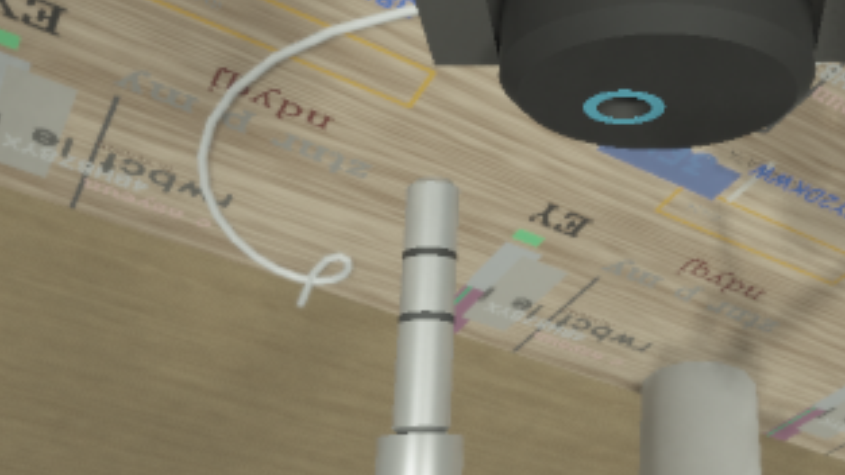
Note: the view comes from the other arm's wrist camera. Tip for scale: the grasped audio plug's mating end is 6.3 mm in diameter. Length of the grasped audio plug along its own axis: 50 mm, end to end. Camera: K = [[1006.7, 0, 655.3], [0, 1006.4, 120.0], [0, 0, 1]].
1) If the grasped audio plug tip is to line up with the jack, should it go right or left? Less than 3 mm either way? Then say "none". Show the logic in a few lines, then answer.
Tip at (433, 182), jack at (624, 107)
Gap along the axis ≈ 8.0 mm
Pushed straight in, it lands at (438, 122)
Its miss has a component of 185.0 px left
Scale that way ≈ 8.11 px/mm
Offset = 185.0 / 8.11 = 22.8 mm
Answer: Right
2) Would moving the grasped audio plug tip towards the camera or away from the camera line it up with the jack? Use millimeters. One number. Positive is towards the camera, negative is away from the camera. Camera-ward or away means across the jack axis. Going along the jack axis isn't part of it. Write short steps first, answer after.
Tip at (433, 182), jack at (624, 107)
Gap along the axis ≈ 8.0 mm
Pushed straight in, it lands at (438, 122)
Its miss has a component of 21.7 px away from the camera
Scale that way ≈ 3.19 px/mm
Offset = 21.7 / 3.19 = 6.8 mm
Answer: +6.8
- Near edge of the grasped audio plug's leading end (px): (432, 176)
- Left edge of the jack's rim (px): (596, 106)
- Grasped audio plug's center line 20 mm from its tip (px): (425, 346)
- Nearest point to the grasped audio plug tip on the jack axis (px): (624, 169)
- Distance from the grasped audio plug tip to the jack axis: 23.8 mm
